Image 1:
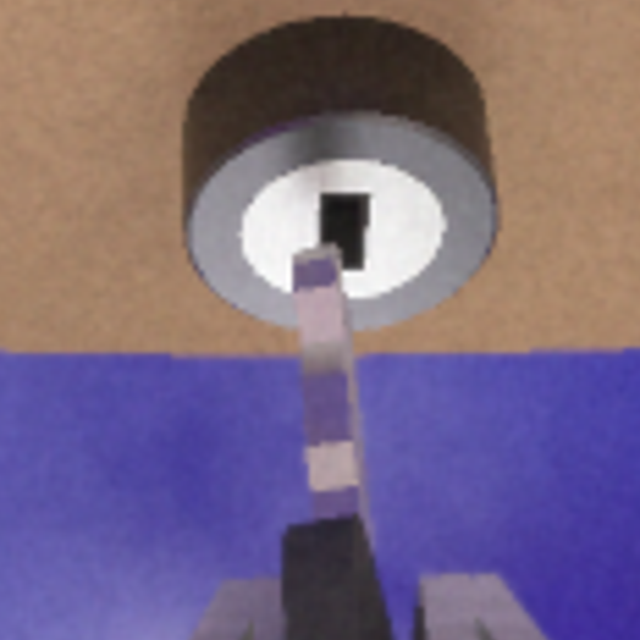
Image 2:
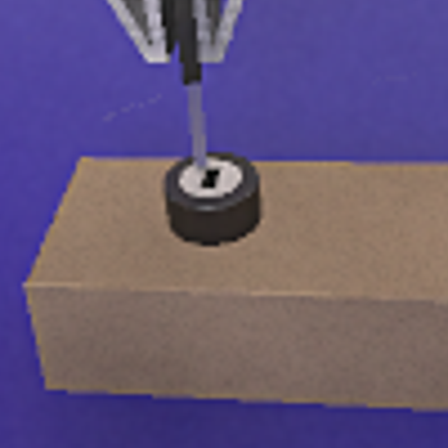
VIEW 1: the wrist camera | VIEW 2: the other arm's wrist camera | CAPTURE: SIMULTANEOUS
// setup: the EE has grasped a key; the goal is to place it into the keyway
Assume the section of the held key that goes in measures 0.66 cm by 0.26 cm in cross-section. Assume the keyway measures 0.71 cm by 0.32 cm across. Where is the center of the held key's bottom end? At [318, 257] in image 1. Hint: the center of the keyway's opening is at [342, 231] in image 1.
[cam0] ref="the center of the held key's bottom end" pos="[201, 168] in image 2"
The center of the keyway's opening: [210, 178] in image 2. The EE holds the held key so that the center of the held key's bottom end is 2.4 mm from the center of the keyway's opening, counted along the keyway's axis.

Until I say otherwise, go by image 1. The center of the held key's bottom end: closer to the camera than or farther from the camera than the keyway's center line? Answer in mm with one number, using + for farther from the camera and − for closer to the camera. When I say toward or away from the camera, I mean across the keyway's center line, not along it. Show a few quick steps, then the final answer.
Image 1: tip at [318, 257], keyway at [342, 231]
Image 2: tip at [201, 168], keyway at [210, 178]
Let g be the gap along the axis, d the offset away from image 1's camera, and s the offset to the right in image 1
s ≈ -1.6 mm
In image 1 it looks 1.5 mm out along the axis: 0.72 g + 0.7 d = 1.5
In image 2 it looks 2.2 mm out along the axis: 0.81 g - 0.58 d - 0.08 s = 2.2
Solving: g = 2.4 mm, d = -0.3 mm
So: -0.3

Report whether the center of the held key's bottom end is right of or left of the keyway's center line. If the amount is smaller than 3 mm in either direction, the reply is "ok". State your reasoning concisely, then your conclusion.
Tip at [318, 257], keyway at [342, 231]
Gap along the axis ≈ 2.4 mm
Pushed straight in, it lands at [316, 230]
Its miss has a component of 25.7 px left
Scale that way ≈ 16.13 px/mm
Offset = 25.7 / 16.13 = 1.6 mm
So: ok

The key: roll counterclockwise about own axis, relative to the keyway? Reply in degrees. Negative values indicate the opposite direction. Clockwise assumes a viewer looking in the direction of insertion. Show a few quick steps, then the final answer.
Across its tip, its midline runs from [297, 261] to [339, 253]
Matched to the keyway, that would run from [296, 257] to [339, 257]
So it's rolled about 13° counterclockwise
So: 13

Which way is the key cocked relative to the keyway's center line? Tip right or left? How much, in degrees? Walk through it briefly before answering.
Tip at [318, 257]
20 mm back along its center line: [341, 516]
If it were straight, that would be at [332, 511]
The difference has a component of 8.6 px right
At about 18.04 px/mm, that's 8.6 / 18.04 = 0.5 mm
Its rear end leans asin(0.5 / 20) = 1° that way, so its tip points left
So: 1° left

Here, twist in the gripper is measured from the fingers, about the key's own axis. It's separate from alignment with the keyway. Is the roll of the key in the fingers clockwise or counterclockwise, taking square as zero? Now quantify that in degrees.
13° counterclockwise

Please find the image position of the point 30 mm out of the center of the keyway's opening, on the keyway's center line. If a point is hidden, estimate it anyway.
[368, 621]

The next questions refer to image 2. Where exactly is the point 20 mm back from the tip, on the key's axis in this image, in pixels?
[193, 86]

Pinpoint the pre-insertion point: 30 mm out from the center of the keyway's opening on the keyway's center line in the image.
[195, 51]

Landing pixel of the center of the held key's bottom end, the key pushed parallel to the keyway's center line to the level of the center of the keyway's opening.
[202, 177]
